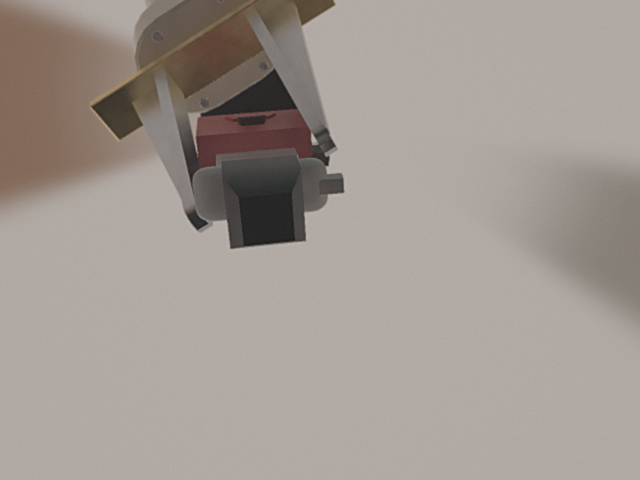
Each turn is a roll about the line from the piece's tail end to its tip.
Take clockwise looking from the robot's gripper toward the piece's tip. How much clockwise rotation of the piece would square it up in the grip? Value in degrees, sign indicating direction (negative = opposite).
27
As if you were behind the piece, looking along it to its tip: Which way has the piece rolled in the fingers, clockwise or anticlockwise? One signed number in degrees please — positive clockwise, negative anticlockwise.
-27
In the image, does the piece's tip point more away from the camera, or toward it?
Toward
